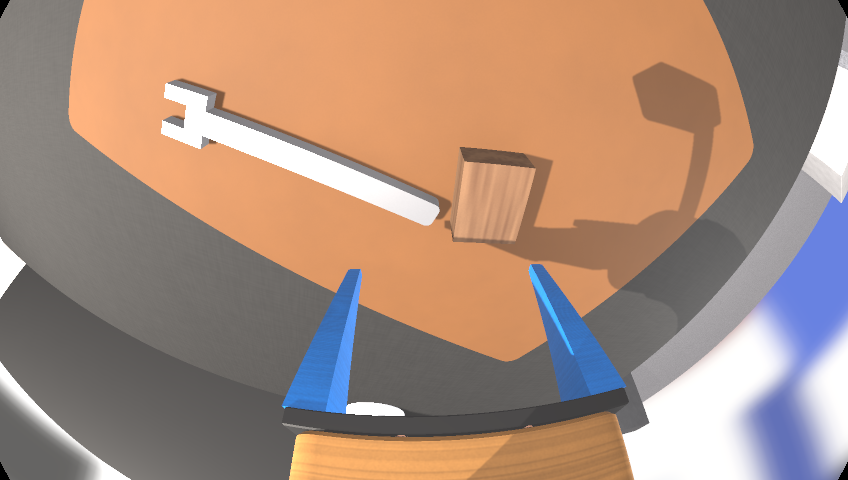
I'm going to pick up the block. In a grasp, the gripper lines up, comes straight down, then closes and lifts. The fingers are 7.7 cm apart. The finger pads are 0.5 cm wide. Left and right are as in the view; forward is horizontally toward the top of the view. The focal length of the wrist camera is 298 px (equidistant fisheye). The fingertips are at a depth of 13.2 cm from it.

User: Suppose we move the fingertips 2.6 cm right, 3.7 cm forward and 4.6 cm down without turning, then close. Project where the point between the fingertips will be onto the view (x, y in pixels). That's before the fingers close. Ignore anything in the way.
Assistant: (493, 152)

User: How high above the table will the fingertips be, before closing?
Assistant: 0.7 cm

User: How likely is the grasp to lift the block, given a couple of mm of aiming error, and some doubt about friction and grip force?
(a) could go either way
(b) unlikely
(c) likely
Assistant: a

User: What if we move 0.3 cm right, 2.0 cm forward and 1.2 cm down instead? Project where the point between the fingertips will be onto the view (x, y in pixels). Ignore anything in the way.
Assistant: (455, 216)

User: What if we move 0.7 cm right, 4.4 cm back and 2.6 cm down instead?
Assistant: (451, 292)

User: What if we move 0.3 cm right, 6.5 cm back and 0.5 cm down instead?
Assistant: (445, 341)
